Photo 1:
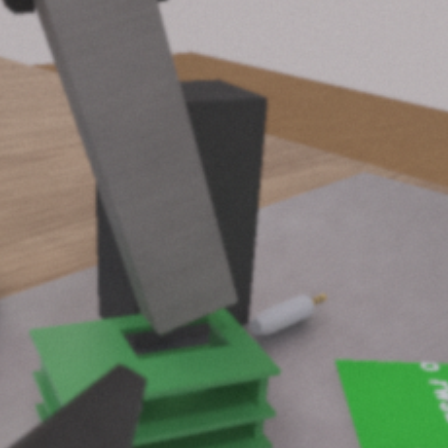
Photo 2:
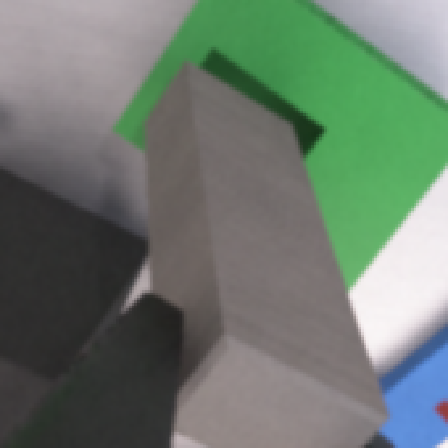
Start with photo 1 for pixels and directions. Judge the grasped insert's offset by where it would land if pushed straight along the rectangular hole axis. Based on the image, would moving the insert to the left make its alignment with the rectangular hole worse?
No
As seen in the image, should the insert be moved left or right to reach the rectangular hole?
Left
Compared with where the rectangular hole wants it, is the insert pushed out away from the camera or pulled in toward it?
Pushed out
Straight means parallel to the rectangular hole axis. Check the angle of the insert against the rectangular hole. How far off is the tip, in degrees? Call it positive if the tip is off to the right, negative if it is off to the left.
+17°
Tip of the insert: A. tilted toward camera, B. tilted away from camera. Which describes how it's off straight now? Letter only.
B
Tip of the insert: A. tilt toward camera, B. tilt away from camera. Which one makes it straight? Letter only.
A
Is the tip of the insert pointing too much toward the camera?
No
